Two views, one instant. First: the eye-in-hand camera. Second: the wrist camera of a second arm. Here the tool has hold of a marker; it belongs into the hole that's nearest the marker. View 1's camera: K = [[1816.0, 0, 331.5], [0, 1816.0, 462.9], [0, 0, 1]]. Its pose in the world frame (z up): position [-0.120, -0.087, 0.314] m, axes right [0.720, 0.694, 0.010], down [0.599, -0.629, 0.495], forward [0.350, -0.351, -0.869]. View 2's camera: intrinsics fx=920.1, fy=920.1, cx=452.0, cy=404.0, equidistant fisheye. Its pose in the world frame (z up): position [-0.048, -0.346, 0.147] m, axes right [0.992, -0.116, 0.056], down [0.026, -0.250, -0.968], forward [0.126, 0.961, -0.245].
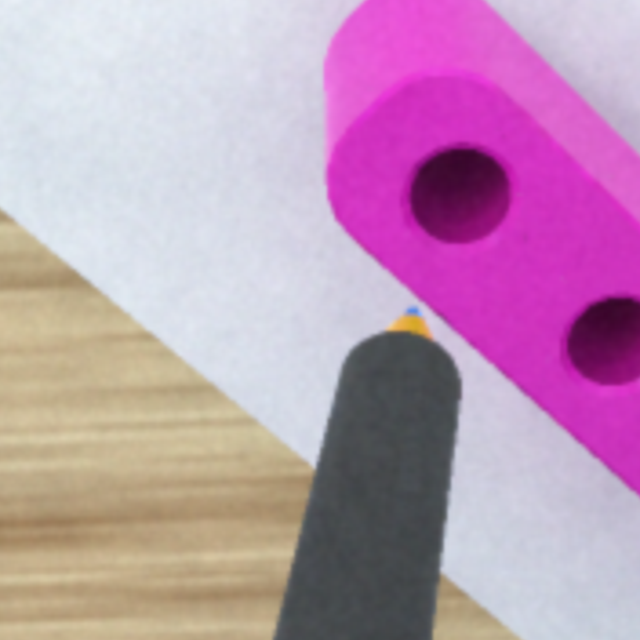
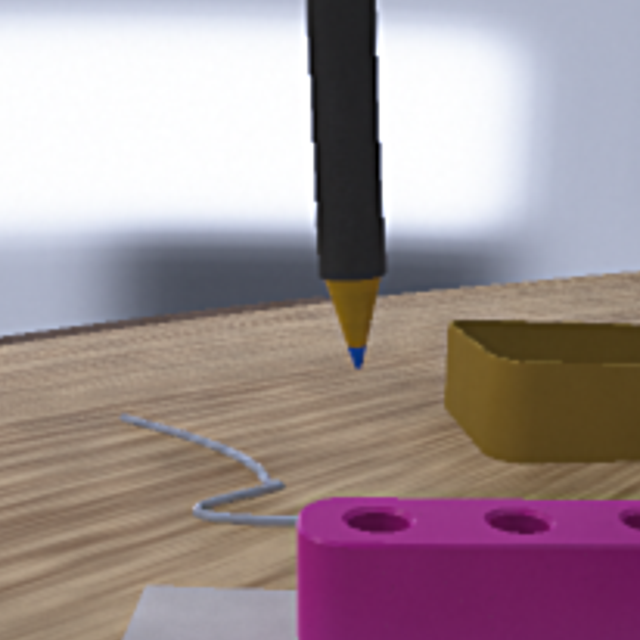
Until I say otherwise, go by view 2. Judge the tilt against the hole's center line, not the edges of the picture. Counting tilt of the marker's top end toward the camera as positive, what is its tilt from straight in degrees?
5°
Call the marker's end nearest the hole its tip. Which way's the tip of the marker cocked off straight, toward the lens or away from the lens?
Away
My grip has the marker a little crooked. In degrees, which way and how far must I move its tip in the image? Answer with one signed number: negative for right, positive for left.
5°
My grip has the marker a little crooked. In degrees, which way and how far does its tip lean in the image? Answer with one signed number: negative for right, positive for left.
-5°
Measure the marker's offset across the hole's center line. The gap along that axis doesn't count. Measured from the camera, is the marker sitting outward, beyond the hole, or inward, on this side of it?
Inward
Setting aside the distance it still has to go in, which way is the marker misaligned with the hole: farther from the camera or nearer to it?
Nearer
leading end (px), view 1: (413, 312)
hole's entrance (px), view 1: (461, 200)
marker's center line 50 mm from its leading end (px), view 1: (376, 513)
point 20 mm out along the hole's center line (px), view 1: (471, 254)
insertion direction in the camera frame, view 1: [-0.01, -0.50, 0.87]
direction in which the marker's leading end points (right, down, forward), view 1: [0.12, -0.49, 0.86]
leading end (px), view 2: (358, 367)
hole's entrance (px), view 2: (379, 518)
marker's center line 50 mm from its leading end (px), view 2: (346, 137)
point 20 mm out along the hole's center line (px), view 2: (381, 437)
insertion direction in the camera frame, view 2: [-0.06, 0.97, 0.24]
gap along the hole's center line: 37.7 mm
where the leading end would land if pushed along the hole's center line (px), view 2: (353, 528)
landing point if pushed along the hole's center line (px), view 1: (401, 202)
